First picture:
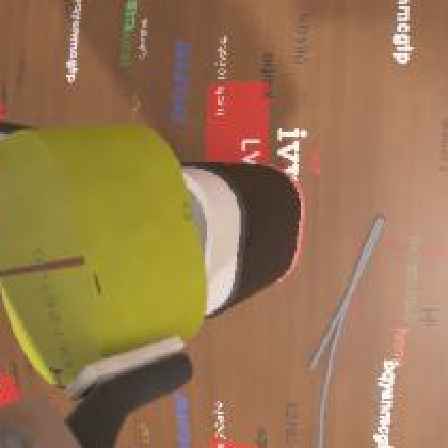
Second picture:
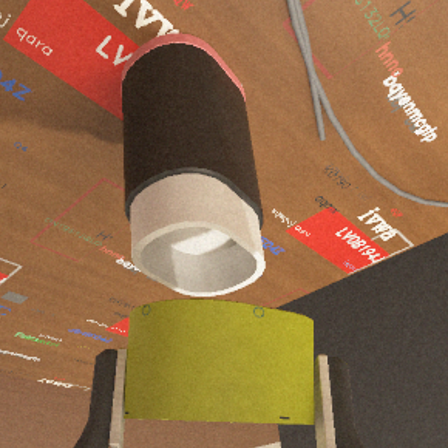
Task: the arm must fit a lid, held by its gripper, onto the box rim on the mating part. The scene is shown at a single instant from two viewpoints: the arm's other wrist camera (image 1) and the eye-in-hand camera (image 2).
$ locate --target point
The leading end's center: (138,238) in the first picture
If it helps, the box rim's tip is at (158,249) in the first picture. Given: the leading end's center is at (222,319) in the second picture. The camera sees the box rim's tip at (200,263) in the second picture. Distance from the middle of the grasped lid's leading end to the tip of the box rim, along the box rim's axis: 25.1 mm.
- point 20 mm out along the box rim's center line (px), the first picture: (111,261)
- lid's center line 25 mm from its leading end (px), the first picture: (36,264)
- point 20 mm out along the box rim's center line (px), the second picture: (206,323)
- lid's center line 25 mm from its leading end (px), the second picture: (220,417)
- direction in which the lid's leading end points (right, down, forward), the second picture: [0.03, -0.99, 0.17]
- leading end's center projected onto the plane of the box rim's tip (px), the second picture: (213,238)
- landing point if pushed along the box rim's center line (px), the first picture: (195,226)
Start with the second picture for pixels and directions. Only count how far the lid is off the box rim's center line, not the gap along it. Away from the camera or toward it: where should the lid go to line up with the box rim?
Away from it
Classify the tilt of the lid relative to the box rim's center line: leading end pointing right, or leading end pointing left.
right
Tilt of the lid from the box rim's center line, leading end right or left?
right
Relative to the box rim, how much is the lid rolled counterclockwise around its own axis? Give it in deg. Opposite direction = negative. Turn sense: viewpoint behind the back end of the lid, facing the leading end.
20
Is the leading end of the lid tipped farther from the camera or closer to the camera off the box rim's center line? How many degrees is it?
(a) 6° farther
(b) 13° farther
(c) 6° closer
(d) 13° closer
d
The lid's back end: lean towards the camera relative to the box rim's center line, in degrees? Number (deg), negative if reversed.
-13
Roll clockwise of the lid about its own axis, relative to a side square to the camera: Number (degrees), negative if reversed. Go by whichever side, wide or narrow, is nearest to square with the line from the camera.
36
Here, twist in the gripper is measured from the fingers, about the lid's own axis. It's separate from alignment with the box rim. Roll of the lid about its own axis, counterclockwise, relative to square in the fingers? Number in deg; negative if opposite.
-32
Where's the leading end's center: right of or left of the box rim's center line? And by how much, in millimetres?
right, 4.5 mm
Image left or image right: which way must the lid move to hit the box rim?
Image left
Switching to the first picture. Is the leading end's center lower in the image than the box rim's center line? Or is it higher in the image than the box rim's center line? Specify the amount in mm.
higher, 3.7 mm
